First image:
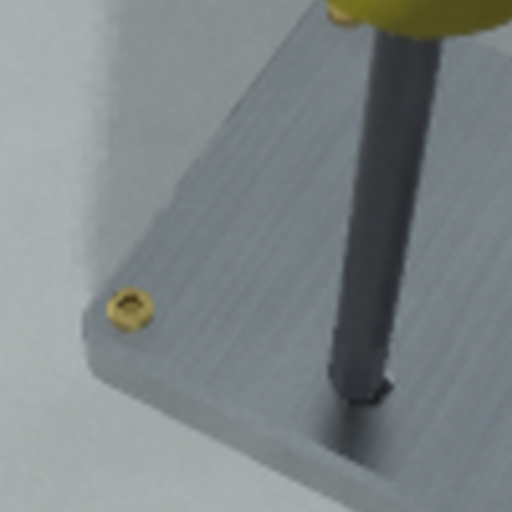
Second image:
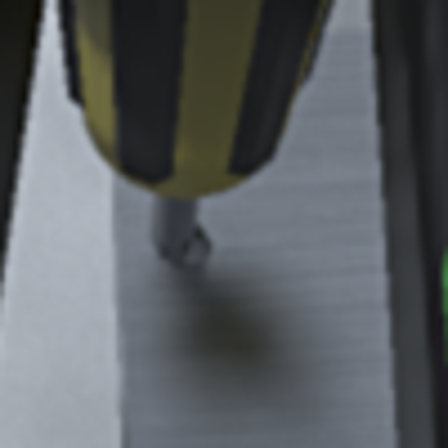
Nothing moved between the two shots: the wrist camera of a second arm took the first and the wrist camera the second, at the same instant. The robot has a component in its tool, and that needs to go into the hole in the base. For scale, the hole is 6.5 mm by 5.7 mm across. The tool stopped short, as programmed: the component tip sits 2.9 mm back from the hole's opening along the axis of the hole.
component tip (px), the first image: [354, 381]
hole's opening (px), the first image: [362, 380]
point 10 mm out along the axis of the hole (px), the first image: [368, 334]
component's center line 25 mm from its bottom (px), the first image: [377, 239]
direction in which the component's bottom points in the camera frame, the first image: [0.01, 0.58, 0.82]
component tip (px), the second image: [171, 241]
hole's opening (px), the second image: [186, 245]
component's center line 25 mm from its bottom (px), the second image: [176, 196]
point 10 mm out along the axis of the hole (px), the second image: [183, 230]
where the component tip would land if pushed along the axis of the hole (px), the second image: [172, 245]
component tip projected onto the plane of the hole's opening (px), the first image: [353, 394]

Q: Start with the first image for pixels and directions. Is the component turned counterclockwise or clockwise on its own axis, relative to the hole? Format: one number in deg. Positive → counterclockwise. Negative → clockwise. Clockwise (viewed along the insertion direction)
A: -4.2

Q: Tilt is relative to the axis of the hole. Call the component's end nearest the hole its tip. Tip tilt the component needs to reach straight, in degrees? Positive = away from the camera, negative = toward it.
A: +4.3°

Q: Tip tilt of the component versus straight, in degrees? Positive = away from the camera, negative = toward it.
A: -4.3°

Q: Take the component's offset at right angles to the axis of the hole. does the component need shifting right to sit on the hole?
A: yes

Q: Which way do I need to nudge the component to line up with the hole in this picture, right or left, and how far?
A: Right, 1 mm

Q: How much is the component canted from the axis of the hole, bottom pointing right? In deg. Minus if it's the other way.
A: -1.6

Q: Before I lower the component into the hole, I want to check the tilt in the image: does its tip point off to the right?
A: No

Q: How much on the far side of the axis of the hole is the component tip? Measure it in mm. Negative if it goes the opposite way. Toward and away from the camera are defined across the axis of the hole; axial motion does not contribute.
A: -2
